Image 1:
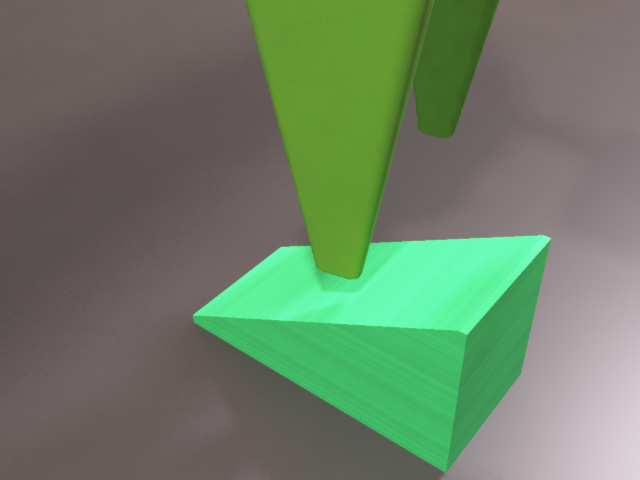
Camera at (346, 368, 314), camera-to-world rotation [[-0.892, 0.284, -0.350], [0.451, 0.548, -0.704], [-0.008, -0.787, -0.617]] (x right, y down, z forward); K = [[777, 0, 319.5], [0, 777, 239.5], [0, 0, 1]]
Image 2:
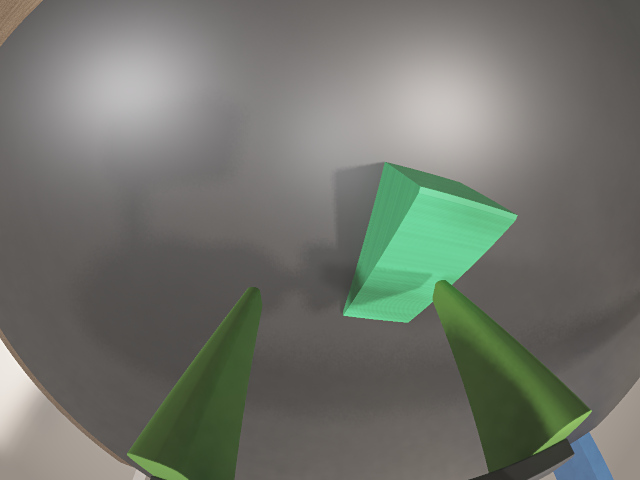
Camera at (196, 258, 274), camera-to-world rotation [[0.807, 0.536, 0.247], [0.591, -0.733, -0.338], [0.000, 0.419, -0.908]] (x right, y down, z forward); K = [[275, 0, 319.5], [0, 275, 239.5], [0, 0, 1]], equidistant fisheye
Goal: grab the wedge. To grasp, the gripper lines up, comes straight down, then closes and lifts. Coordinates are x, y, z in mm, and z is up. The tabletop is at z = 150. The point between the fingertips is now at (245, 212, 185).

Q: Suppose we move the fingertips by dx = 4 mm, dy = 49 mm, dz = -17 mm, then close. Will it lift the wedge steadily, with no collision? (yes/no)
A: yes

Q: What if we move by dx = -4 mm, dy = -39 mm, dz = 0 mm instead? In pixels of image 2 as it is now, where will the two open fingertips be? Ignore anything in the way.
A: (216, 342) and (367, 343)

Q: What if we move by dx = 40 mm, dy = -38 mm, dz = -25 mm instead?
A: (295, 344) and (414, 338)

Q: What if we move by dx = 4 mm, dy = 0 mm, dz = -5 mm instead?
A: (271, 295) and (435, 288)

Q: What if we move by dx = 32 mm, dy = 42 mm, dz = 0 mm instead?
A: (388, 265) and (530, 256)
